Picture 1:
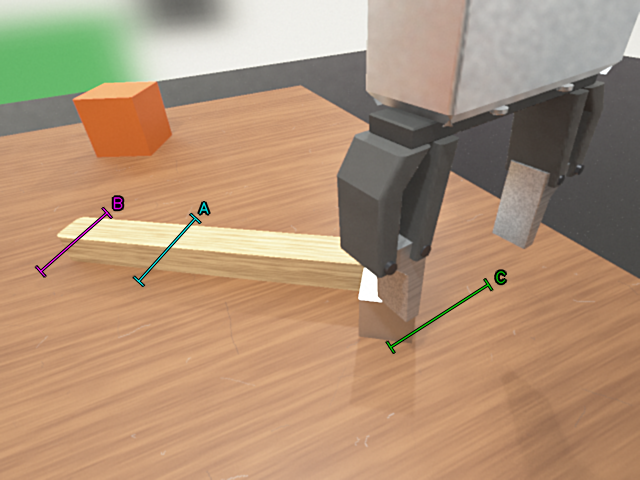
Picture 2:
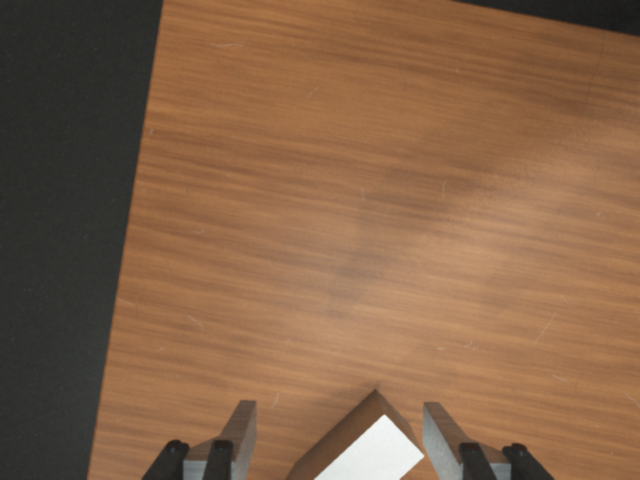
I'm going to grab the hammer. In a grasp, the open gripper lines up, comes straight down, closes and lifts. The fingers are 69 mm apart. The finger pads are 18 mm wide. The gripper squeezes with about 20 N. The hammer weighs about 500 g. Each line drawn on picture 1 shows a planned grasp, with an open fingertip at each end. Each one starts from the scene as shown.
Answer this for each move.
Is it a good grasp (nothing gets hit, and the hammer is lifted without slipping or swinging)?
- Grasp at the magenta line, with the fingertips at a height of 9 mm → No.
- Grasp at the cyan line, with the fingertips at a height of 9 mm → No.
